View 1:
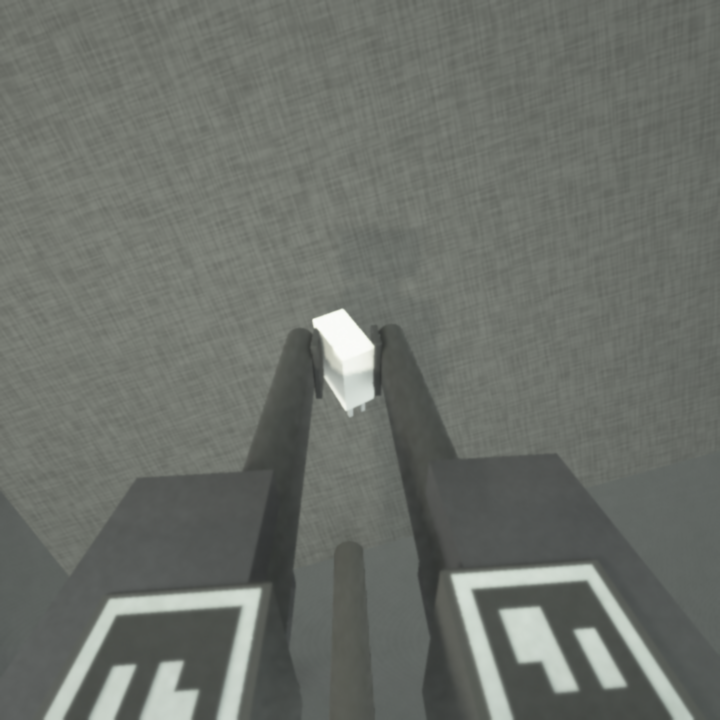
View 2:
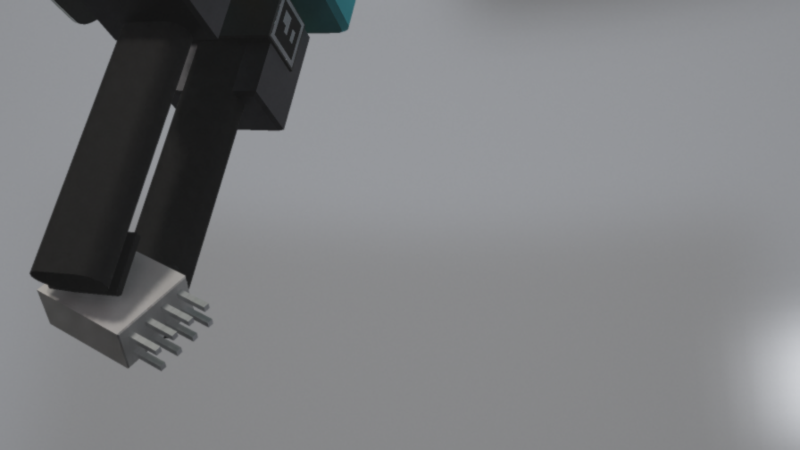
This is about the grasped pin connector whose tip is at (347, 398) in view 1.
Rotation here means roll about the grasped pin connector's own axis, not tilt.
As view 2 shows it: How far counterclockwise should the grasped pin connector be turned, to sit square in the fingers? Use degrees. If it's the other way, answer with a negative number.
+26
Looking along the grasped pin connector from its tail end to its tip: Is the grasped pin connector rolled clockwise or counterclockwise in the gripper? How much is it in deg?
counterclockwise, 26°
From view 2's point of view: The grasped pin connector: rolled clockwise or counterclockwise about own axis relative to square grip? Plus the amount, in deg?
clockwise, 26°
